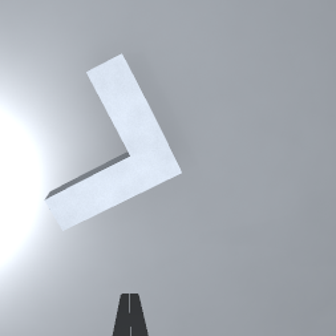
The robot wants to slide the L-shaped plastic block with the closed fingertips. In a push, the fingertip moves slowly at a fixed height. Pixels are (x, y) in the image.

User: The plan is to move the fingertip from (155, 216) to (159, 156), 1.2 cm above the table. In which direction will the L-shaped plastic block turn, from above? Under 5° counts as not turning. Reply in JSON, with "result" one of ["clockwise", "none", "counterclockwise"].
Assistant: {"result": "counterclockwise"}
